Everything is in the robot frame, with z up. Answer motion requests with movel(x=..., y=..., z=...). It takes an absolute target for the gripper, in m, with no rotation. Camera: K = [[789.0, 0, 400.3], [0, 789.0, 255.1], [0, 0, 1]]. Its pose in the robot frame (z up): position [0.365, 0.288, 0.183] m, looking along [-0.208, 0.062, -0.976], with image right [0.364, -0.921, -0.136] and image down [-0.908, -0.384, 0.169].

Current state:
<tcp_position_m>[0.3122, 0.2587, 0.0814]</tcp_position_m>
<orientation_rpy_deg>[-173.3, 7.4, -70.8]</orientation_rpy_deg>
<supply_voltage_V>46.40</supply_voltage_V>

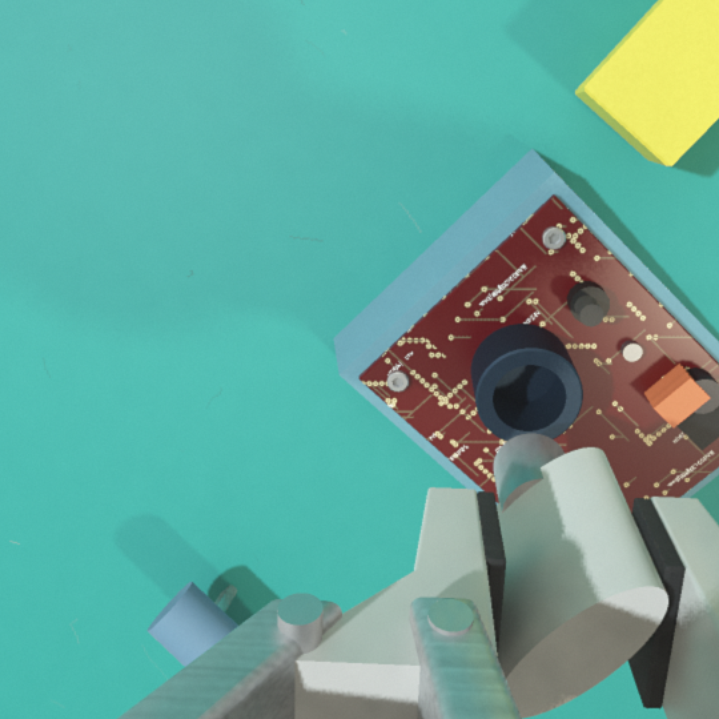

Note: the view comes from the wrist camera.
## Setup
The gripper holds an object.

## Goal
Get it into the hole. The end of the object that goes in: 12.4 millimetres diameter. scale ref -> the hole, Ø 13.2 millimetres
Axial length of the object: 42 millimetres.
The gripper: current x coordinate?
0.3122 m
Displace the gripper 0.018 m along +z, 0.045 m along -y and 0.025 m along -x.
movel(x=0.2872, y=0.2137, z=0.0994)
